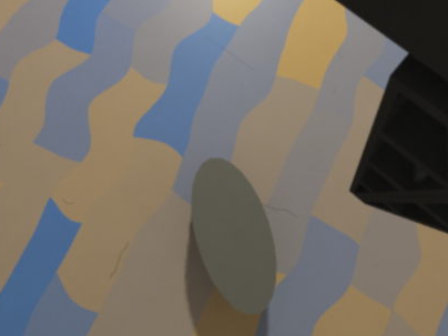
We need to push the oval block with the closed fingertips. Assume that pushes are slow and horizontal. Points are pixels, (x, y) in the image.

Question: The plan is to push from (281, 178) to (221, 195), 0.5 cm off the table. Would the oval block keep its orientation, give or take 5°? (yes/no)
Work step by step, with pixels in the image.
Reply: In the image, it goes mostly left.
The center of mass is at (231, 231).
The push's line passes above the center of mass.
Pushing left, above the center of mass, turns it counterclockwise.
Answer: no
